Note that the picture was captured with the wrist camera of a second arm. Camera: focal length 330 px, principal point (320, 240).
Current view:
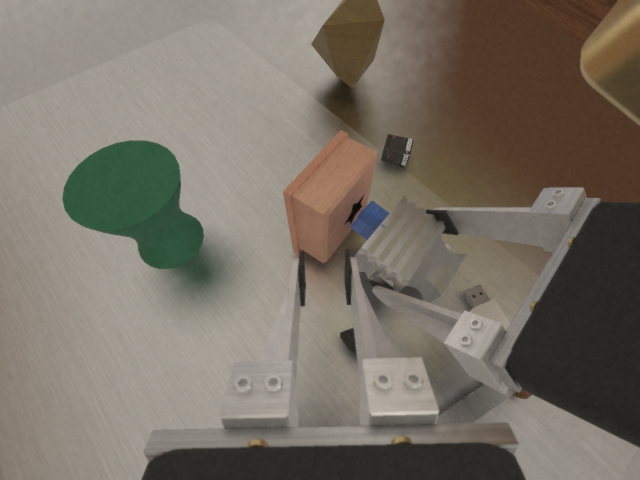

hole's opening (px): (354, 211)
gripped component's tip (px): (360, 214)
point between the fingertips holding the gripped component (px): (406, 254)
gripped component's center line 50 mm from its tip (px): (424, 263)
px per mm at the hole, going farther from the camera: 0.4
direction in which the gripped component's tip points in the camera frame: [-0.77, -0.61, 0.16]
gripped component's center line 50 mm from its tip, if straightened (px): (431, 255)
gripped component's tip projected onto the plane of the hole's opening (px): (355, 212)

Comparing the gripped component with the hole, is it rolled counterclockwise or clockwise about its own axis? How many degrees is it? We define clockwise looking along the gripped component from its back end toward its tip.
clockwise, 4°

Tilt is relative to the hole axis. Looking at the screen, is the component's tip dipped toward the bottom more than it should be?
No

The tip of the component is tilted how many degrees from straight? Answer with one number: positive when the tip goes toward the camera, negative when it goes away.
+6°

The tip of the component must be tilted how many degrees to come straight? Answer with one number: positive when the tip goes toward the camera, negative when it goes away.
-6°

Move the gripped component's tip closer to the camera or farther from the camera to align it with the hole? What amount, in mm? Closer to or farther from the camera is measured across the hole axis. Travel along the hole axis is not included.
Hard to tell from this view: somewhere between 7.0 mm closer and 5.0 mm farther. I'd look again from closer, or from another side.
